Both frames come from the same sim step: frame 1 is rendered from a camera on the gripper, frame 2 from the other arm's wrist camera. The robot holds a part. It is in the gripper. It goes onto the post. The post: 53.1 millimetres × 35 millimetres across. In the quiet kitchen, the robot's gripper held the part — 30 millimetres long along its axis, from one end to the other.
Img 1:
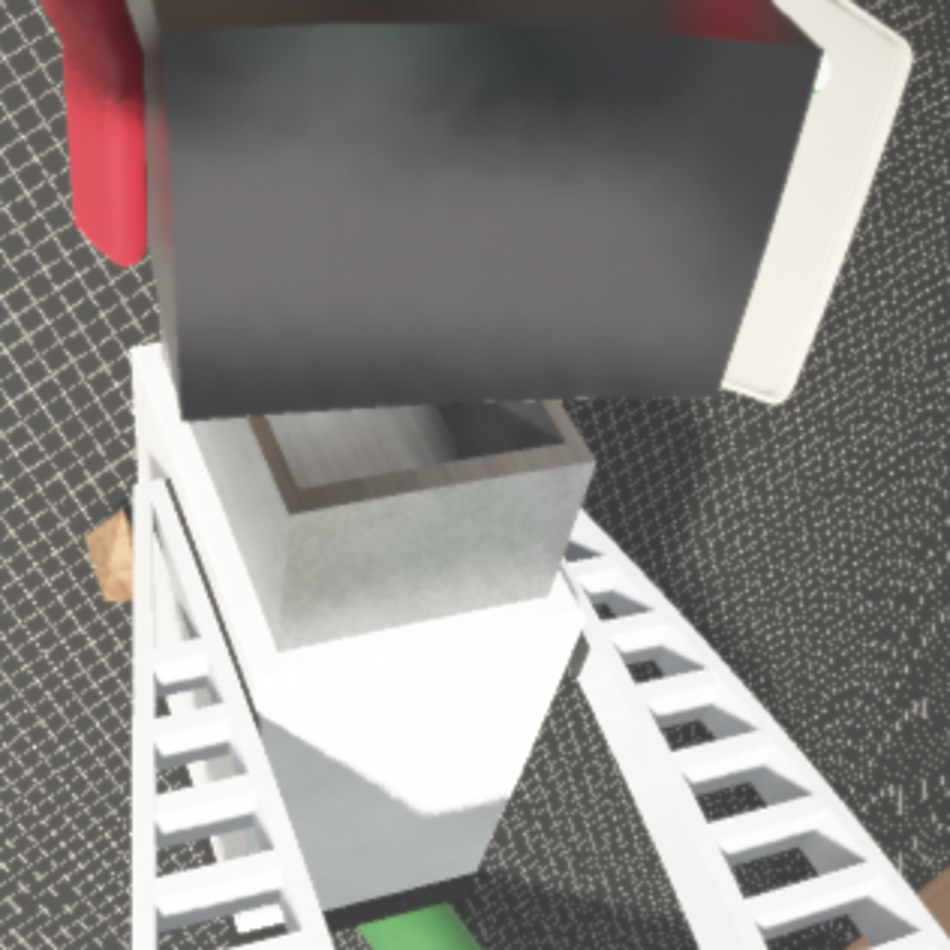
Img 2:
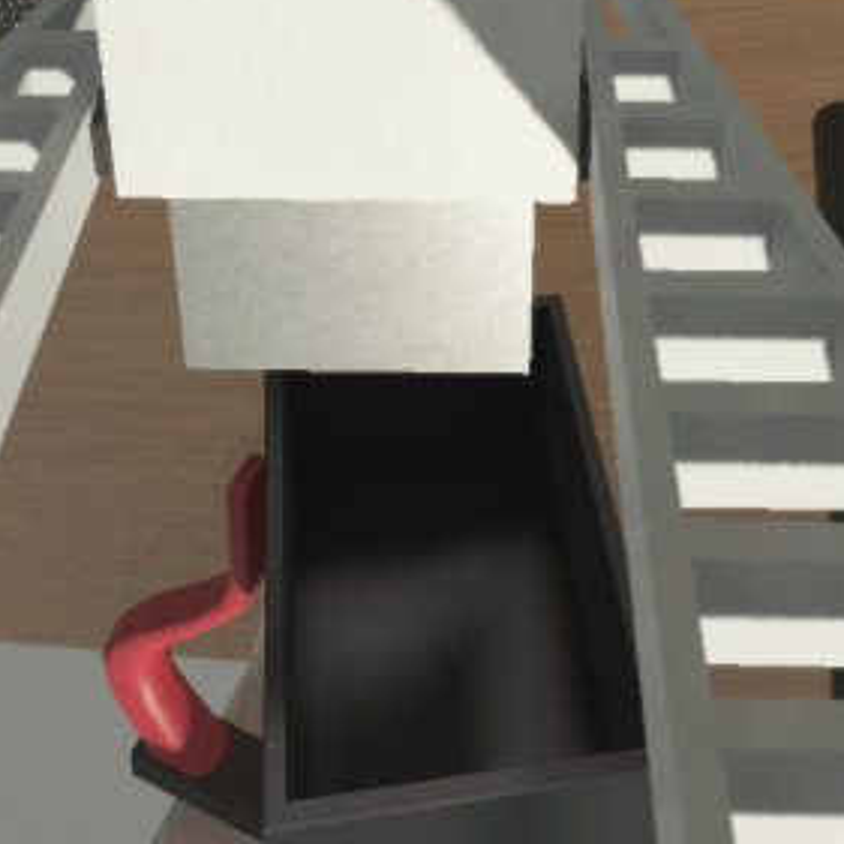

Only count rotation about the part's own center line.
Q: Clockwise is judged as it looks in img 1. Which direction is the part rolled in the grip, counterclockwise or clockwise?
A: Clockwise

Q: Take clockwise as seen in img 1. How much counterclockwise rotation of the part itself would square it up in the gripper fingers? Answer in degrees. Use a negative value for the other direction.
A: 30

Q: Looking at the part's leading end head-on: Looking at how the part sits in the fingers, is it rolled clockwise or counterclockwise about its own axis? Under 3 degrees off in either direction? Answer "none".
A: Counterclockwise

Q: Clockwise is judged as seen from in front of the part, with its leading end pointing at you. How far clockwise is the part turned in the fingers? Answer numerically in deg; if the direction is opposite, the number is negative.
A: -30

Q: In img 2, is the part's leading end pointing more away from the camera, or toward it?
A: Toward
